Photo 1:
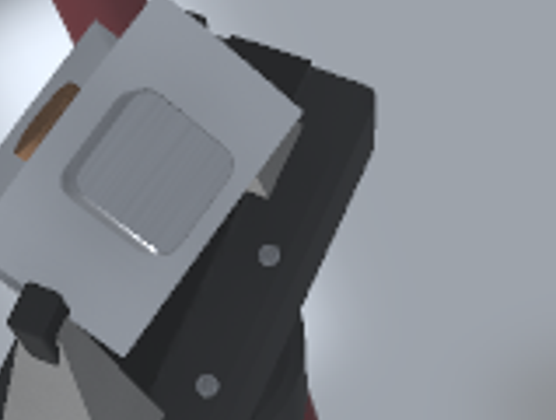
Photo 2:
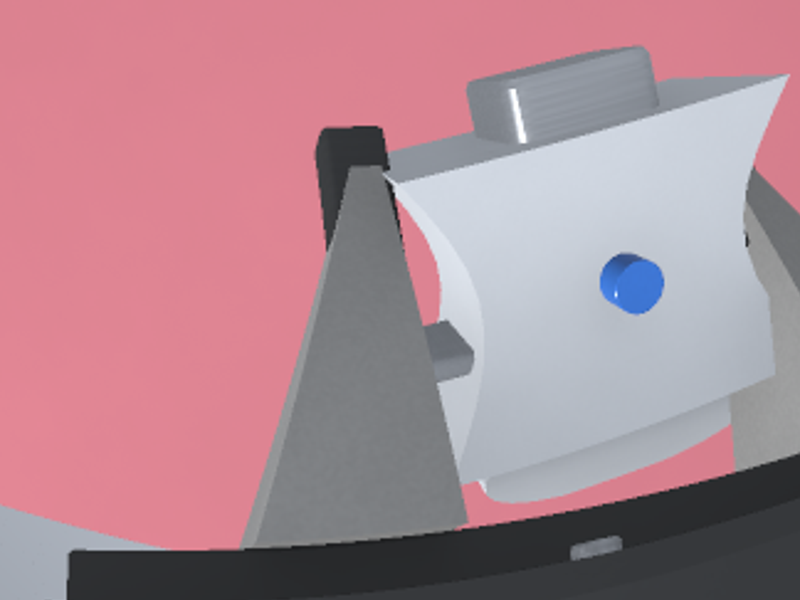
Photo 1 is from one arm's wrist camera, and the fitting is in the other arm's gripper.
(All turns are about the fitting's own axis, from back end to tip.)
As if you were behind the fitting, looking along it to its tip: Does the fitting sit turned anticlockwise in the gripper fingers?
Yes
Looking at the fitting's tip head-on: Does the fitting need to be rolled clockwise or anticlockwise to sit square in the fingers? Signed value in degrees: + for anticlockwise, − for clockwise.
5.8
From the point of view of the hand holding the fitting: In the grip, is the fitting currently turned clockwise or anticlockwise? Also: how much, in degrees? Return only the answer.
5.8 deg anticlockwise
